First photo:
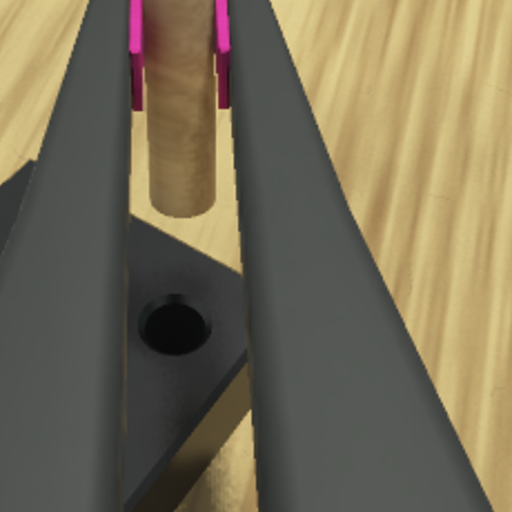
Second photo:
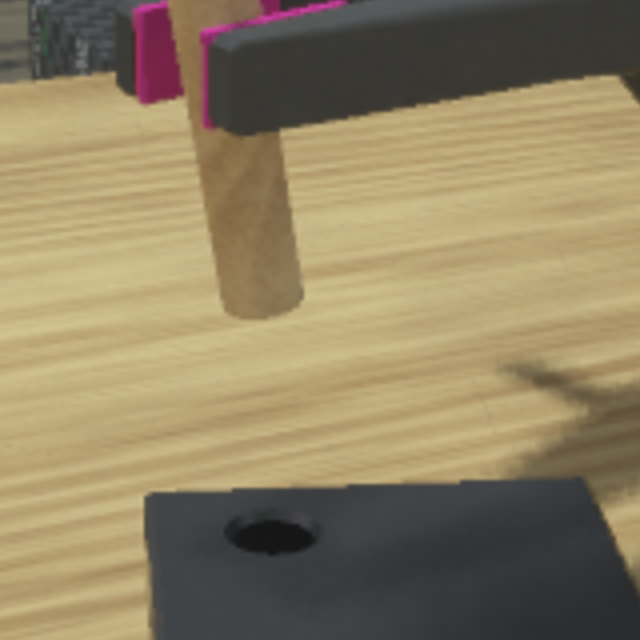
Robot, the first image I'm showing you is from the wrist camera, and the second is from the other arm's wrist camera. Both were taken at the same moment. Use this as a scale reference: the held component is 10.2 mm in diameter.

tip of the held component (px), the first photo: (182, 197)
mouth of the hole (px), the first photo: (174, 324)
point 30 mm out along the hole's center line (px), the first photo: (170, 205)
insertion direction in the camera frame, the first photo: [0.03, 0.77, 0.64]
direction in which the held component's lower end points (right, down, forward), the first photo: [0.03, 0.88, 0.48]
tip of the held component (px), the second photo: (263, 299)
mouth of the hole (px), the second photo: (273, 531)
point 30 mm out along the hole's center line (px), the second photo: (274, 315)
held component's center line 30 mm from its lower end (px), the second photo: (225, 68)
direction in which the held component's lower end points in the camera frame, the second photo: [0.10, 0.78, 0.62]
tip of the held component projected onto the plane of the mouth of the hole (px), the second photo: (263, 526)
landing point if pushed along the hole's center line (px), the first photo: (185, 323)
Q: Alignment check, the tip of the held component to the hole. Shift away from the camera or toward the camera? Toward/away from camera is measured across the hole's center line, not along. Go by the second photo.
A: toward
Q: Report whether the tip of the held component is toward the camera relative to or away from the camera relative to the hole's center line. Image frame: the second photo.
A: away
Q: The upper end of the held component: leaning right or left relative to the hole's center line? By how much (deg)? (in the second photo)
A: left, 8.2°
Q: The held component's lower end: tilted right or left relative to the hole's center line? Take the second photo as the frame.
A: right
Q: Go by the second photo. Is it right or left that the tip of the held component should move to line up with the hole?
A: right
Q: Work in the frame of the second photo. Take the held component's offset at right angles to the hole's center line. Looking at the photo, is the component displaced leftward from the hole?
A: Yes
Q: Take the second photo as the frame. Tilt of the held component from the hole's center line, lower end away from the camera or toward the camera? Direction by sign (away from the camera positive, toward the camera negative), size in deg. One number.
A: +7.2
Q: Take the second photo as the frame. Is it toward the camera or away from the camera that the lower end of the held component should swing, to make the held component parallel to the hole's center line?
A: toward
